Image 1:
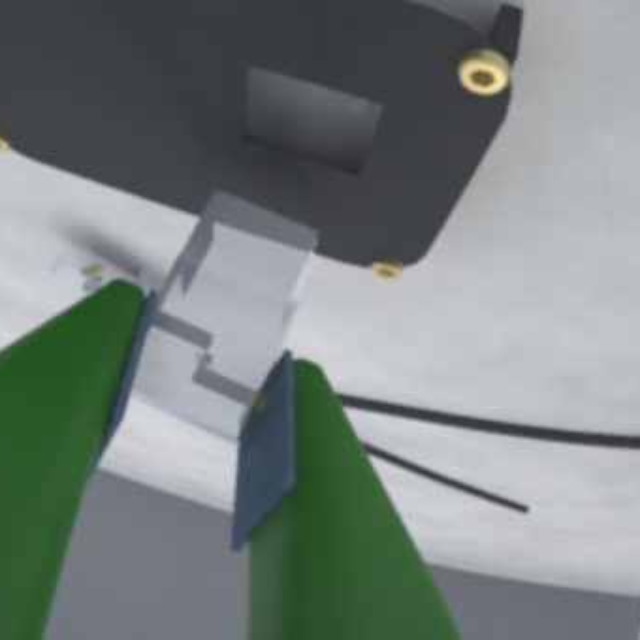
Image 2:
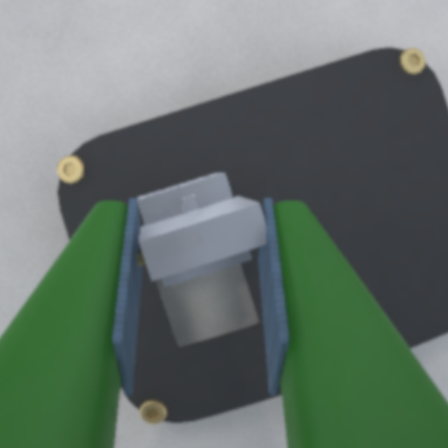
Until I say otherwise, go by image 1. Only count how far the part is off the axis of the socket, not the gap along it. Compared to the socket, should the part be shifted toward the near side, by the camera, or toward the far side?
Toward the near side, 18.4 mm.

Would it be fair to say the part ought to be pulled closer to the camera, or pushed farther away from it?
pulled

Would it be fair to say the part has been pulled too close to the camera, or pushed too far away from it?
pushed

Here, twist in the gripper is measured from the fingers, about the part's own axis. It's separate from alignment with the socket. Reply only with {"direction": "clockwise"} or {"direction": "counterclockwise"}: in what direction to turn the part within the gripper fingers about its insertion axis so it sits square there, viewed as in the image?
{"direction": "clockwise"}

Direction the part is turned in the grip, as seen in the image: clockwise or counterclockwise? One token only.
counterclockwise

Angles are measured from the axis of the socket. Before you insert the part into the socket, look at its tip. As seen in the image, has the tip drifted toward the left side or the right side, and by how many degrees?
The right side, 6 degrees

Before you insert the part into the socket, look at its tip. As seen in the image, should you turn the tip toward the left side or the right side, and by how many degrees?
The left side, 6 degrees

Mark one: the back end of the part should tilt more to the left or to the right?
right
